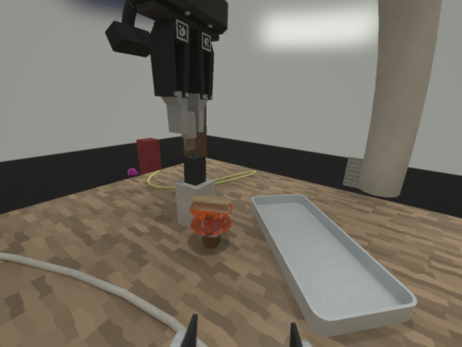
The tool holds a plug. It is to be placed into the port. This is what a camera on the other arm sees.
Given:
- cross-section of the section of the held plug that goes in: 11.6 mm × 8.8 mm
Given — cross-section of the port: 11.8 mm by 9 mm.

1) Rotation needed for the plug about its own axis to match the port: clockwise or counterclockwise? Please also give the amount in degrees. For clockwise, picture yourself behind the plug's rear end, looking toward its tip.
Hard to tell from this view: probably between 11° counterclockwise and 60° counterclockwise. A closer look or another angle would help.
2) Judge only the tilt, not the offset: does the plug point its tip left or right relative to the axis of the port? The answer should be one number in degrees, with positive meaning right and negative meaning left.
+2
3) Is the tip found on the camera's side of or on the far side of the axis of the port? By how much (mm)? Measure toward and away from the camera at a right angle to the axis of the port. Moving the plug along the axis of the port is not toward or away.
Can't tell exactly from this view: somewhere between 11.0 mm to the camera's side and 9.0 mm to the far side. I'd look again from closer, or from another side.
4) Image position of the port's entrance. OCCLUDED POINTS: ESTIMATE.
(194, 156)
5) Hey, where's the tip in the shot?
(190, 149)
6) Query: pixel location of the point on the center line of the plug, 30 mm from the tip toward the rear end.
(188, 124)
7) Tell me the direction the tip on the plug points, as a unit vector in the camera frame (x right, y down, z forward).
[-0.02, 0.92, 0.38]
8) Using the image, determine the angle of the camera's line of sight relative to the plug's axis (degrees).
74°
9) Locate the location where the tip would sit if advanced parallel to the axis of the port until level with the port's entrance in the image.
(190, 156)
